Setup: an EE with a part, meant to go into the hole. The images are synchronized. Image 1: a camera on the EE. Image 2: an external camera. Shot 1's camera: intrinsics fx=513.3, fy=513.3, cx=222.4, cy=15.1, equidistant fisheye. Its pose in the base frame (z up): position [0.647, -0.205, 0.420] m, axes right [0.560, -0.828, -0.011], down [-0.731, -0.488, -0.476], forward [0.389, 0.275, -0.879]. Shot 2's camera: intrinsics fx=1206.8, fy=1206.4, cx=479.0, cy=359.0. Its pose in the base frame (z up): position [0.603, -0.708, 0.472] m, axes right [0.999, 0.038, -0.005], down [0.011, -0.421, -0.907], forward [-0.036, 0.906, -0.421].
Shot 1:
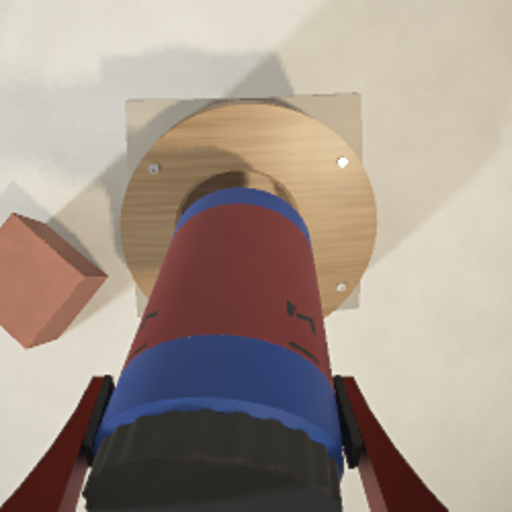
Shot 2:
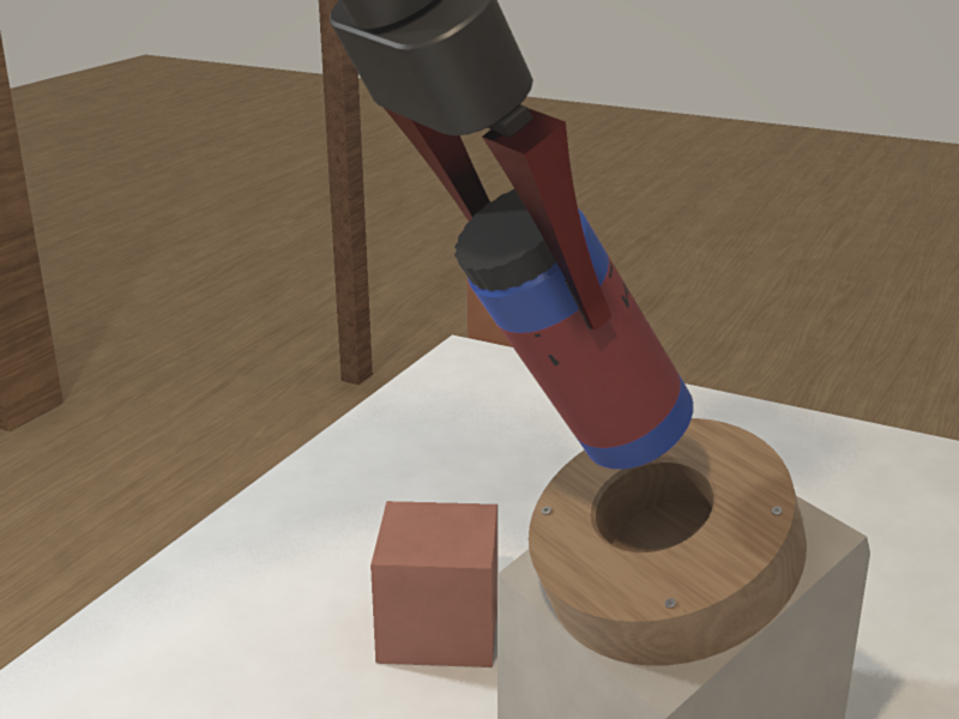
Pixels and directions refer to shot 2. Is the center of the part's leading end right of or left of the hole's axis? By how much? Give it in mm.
Right, 6.3 mm
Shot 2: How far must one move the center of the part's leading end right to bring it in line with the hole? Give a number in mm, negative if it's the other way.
-6.3
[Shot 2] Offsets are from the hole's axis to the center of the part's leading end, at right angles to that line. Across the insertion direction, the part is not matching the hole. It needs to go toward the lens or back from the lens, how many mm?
Toward the lens, 3.1 mm.
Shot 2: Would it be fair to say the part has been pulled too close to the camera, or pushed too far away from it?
pushed
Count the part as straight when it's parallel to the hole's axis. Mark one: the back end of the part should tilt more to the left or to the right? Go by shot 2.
right
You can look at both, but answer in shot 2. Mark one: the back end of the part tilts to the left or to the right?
left
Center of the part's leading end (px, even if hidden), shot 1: [241, 247]
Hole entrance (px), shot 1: [238, 228]
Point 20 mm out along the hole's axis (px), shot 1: [239, 241]
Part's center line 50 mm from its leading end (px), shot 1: [234, 319]
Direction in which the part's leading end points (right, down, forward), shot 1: [0.08, -0.06, 1.00]
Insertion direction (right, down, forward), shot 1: [0.00, 0.10, 0.99]
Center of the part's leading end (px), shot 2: [639, 425]
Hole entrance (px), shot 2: [652, 503]
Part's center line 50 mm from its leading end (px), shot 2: [593, 353]
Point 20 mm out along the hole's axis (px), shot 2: [642, 475]
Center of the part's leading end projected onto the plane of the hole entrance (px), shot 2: [663, 494]
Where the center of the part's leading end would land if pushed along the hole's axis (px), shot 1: [238, 215]
